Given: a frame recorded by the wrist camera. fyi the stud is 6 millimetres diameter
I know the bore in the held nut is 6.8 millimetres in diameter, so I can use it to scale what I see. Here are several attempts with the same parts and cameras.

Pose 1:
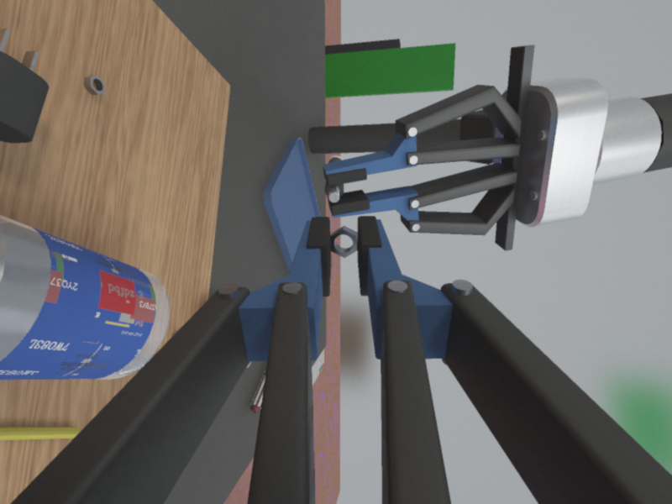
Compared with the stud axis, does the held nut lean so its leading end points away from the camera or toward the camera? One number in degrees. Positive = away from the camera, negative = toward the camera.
8.2

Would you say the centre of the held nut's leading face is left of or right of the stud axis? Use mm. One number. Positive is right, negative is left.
5.2

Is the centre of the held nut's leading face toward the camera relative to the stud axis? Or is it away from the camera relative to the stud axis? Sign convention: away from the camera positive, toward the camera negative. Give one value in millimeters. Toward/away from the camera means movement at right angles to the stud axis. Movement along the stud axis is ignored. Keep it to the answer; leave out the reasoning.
-7.0
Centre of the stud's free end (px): [334, 197]
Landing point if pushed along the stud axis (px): [343, 185]

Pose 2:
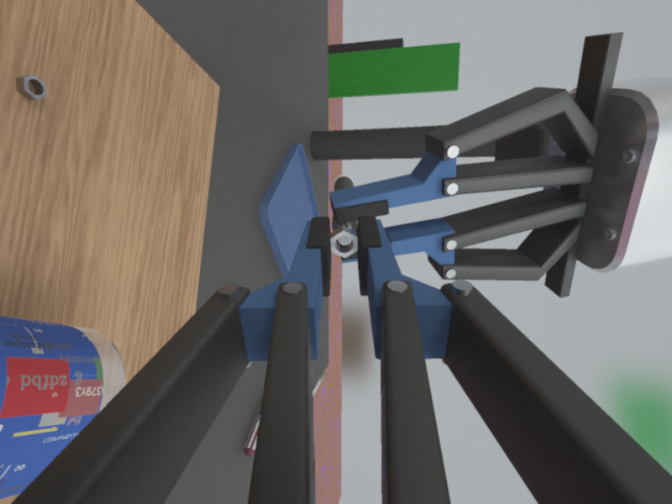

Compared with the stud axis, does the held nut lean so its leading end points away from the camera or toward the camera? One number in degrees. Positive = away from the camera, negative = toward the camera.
0.3

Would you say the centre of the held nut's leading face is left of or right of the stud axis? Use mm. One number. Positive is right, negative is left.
-0.4

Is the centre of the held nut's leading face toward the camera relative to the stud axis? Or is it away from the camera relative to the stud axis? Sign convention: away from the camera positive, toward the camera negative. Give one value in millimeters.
-5.5
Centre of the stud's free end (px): [344, 239]
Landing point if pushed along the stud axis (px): [343, 227]

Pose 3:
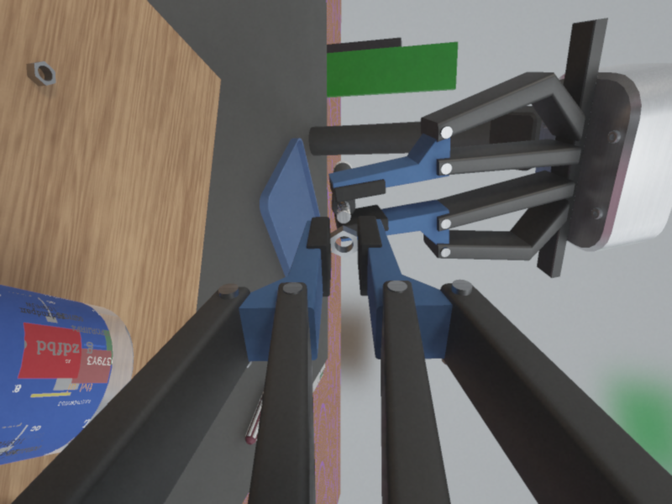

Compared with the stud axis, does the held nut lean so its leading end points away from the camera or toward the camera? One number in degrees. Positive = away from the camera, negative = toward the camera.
0.0

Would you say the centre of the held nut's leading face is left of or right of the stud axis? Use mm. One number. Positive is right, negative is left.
0.0

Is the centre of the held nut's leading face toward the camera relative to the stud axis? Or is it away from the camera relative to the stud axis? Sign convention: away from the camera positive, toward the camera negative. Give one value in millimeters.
0.0
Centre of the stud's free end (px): [343, 217]
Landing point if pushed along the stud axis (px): [343, 217]

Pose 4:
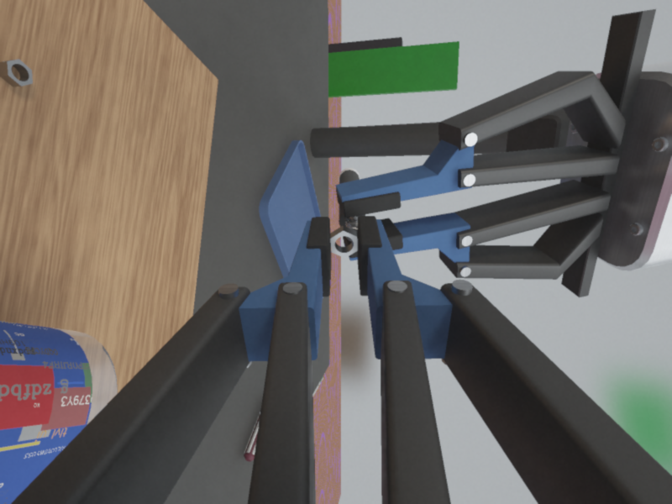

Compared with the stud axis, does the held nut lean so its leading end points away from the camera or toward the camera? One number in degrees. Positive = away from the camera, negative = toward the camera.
0.0

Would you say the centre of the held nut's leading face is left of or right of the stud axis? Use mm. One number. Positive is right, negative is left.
-3.6

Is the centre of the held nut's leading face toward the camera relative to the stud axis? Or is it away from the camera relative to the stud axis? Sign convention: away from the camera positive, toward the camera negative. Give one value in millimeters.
0.5
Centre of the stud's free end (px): [353, 234]
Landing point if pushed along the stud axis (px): [343, 236]

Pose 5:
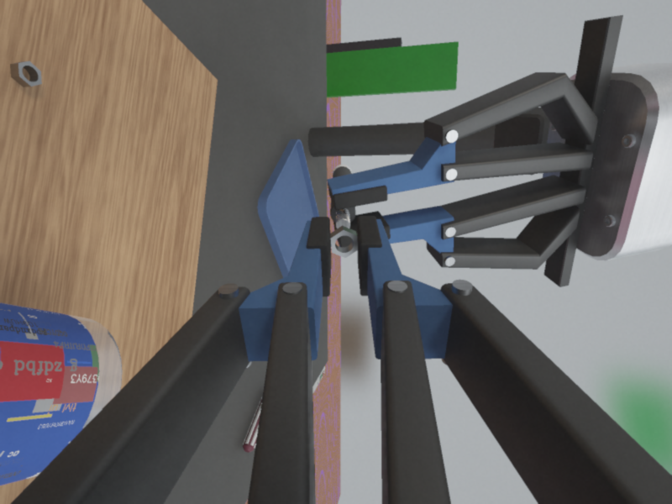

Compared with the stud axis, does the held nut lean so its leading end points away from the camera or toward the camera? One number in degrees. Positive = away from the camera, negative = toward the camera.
3.9

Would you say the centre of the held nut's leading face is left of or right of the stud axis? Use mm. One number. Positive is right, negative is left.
0.0

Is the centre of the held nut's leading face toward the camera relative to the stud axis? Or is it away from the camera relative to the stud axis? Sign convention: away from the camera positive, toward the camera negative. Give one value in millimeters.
0.2
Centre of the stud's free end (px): [343, 225]
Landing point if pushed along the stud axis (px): [343, 226]

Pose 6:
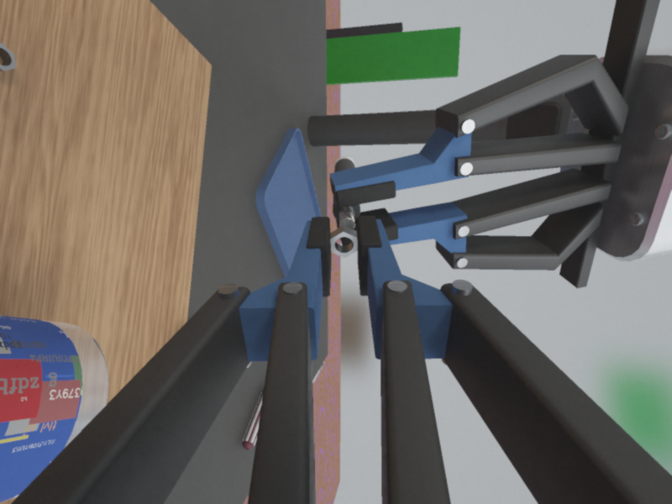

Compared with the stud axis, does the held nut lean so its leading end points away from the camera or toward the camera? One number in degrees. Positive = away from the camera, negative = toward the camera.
-2.7

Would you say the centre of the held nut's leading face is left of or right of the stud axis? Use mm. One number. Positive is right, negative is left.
-1.3

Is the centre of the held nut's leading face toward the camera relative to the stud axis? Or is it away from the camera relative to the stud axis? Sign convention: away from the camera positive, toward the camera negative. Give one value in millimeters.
5.0
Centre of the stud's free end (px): [347, 225]
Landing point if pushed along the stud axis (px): [344, 237]

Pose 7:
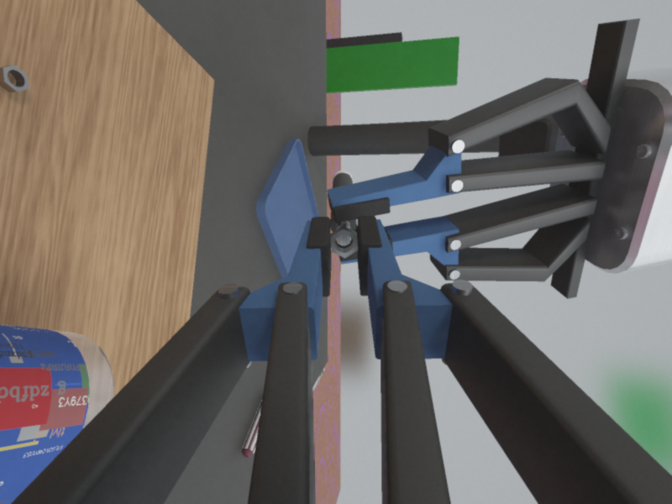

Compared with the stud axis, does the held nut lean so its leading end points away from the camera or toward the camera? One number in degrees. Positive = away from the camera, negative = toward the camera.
9.3

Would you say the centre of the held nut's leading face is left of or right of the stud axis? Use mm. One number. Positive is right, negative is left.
0.2

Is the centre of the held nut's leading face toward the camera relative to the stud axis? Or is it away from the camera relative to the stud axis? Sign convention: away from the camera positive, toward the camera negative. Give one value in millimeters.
-1.8
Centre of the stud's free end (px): [343, 239]
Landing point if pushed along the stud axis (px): [343, 235]

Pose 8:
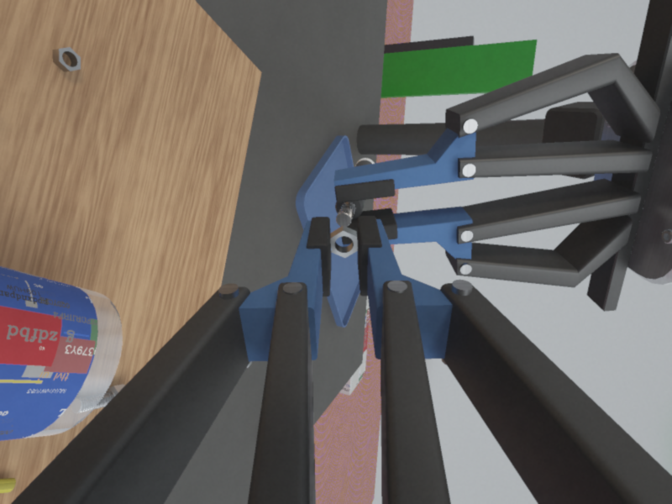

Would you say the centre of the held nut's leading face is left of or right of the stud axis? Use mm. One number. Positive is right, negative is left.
2.8

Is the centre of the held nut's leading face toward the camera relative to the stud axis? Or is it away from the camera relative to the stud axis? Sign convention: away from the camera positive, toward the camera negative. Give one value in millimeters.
5.5
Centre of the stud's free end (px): [343, 220]
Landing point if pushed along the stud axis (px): [345, 234]
